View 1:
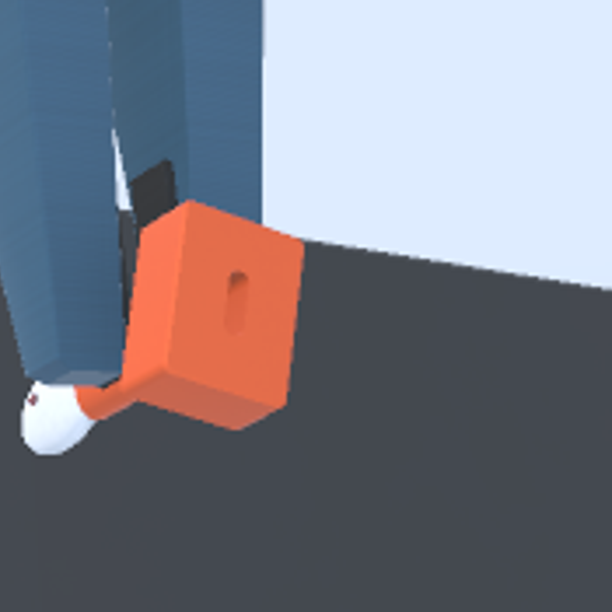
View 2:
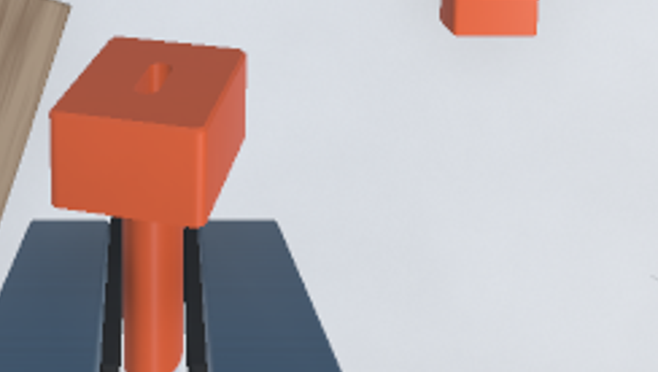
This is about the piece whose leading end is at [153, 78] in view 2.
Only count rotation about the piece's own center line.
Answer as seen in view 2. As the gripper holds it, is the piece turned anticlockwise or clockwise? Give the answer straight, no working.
clockwise

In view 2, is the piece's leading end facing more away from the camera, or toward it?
toward

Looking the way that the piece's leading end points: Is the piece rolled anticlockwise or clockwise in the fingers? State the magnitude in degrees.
anticlockwise, 15°
